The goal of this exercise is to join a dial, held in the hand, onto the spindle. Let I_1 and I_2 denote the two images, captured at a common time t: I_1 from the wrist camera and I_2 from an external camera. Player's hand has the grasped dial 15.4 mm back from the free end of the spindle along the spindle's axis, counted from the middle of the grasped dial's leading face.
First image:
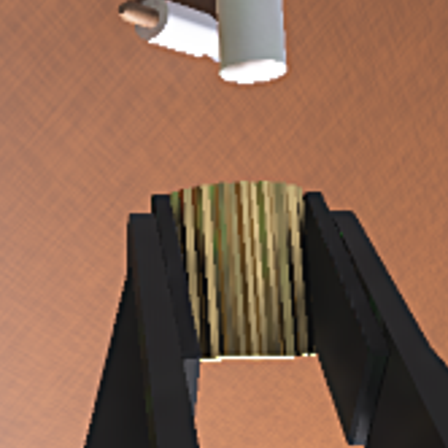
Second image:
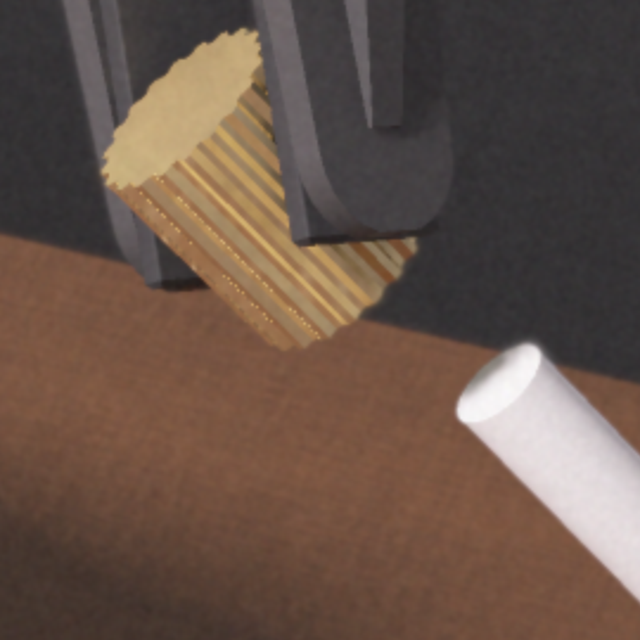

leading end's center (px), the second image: [343, 271]
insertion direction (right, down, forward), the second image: [0.70, 0.64, 0.33]
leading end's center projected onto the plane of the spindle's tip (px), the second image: [466, 396]

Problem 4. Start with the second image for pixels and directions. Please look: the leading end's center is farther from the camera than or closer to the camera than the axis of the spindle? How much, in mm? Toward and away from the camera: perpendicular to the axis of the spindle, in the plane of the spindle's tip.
farther, 2 mm

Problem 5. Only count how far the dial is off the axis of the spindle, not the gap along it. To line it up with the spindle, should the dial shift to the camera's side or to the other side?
the camera's side
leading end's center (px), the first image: [232, 194]
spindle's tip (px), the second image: [498, 383]
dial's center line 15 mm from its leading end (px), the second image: [220, 147]
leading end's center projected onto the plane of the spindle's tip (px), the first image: [225, 73]

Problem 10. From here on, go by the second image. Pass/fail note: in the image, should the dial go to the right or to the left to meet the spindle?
To the right

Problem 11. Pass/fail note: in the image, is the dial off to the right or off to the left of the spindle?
Off to the left
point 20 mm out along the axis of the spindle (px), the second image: [338, 218]
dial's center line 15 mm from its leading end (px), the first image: [240, 318]
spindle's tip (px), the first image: [253, 71]
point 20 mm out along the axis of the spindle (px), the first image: [263, 229]
